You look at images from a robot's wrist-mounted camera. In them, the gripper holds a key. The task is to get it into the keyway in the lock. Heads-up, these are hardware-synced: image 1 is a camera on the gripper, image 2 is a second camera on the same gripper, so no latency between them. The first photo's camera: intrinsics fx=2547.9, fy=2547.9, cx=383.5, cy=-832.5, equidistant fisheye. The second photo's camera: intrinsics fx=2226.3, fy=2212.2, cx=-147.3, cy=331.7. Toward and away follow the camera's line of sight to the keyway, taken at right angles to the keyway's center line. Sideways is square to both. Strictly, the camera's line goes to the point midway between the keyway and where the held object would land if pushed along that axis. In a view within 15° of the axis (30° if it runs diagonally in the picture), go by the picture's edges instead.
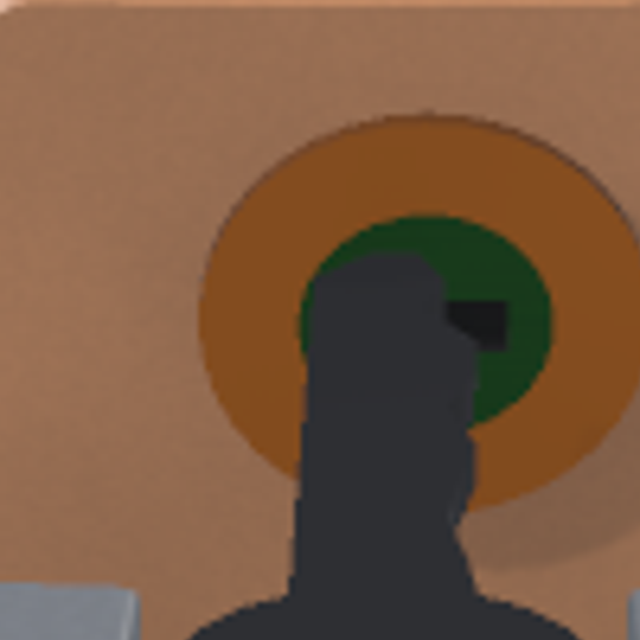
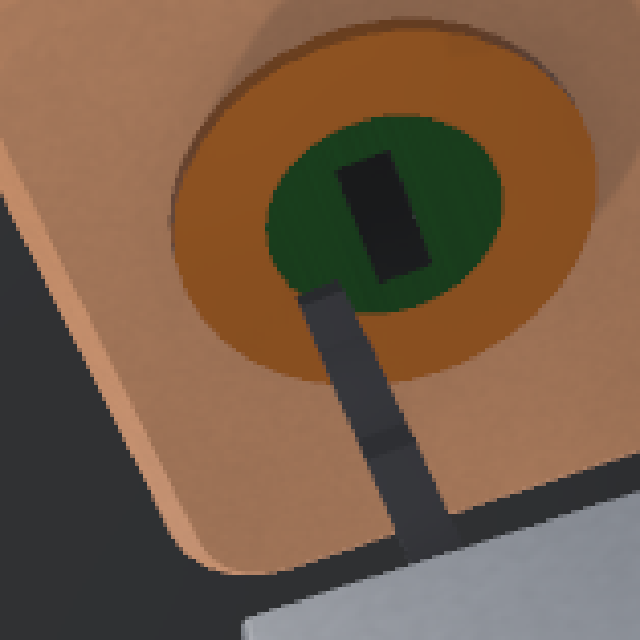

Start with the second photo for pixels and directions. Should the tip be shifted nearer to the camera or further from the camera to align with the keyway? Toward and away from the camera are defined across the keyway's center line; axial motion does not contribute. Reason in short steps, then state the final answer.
The second photo: tip at [322, 303], keyway at [384, 217]
The first photo: tip at [394, 274], keyway at [426, 327]
Let g be the gap along the axis, d the offset away from the second photo's camera, and s the offset to the right in the second photo
s ≈ -5.2 mm
In the second photo it looks 3.6 mm out along the axis: 0.57 g + 0.82 d + 0.03 s = 3.6
In the first photo it looks -1.6 mm across the axis (right is positive): -1.0 d - 0.07 s = -1.6
Solving: g = 3.8 mm, d = 2.0 mm
So: Nearer

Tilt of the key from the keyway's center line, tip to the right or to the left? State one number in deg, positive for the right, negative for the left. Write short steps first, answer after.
Tip at [322, 303]
20 mm back along its center line: [415, 509]
If it were straight, that would be at [392, 512]
The difference has a component of 23.0 px to the right
At about 19.03 px/mm, that's 23.0 / 19.03 = 1.2 mm
Its tail end leans asin(1.2 / 20) = 3° that way, so its tip points to the left
So: -3
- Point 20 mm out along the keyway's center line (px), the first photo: [433, 502]
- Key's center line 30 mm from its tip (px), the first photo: [387, 589]
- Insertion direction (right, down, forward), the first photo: [0.00, -0.01, 1.00]
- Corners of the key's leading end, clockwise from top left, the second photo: [294, 296], [338, 279], [350, 309], [307, 327]
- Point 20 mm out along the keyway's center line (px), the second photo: [461, 414]
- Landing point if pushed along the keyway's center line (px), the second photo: [311, 270]
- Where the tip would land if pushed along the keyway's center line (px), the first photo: [394, 246]
